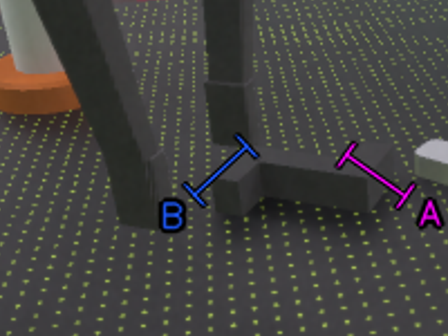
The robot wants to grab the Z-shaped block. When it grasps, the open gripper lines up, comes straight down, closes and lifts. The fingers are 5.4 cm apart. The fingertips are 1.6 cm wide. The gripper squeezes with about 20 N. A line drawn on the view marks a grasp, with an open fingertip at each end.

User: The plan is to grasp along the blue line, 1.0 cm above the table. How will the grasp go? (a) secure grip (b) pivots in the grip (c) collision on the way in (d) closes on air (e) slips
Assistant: e
